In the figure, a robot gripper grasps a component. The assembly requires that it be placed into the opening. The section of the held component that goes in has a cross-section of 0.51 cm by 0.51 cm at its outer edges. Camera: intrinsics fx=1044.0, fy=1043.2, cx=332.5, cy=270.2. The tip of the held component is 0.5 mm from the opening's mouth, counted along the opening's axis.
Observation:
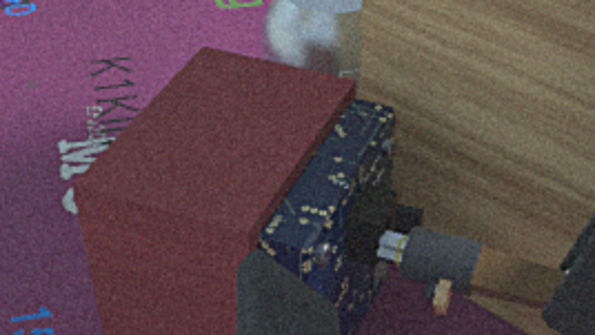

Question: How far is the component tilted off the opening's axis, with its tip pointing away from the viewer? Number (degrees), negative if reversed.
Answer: -1

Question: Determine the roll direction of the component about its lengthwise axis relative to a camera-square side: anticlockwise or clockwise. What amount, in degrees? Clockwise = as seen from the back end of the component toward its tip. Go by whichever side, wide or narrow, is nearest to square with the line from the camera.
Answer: Hard to tell from this view: probably between 39 degrees clockwise and 2 degrees clockwise. I'd look again from closer, or from another side.

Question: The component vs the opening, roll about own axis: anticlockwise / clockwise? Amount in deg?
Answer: Hard to tell from this view: somewhere between 6 degrees anticlockwise and 43 degrees anticlockwise. A closer look or another angle would help.

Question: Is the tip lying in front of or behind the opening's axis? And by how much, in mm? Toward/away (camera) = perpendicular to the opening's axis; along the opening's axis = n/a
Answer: 3 mm in front
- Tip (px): [381, 244]
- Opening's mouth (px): [387, 229]
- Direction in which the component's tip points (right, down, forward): [-0.93, -0.26, 0.27]
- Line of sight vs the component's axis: 77 degrees
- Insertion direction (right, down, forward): [-0.93, -0.26, 0.27]
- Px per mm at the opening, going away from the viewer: 1.3
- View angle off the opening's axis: 76 degrees
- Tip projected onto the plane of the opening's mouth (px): [379, 243]
